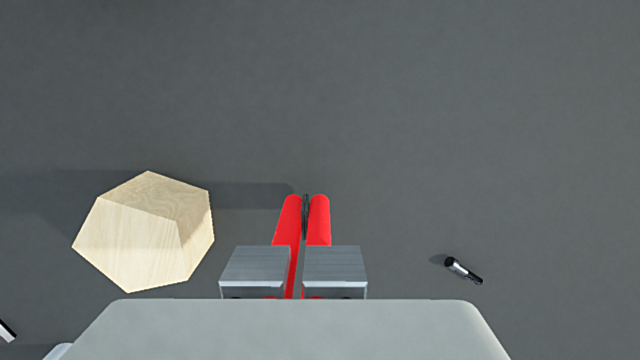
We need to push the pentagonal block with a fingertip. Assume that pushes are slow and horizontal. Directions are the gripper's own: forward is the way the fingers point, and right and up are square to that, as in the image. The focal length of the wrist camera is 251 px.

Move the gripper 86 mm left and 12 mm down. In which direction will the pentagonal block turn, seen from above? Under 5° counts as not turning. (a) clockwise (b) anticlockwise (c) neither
c

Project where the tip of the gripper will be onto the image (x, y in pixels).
[175, 224]

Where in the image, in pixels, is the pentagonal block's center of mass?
[154, 230]
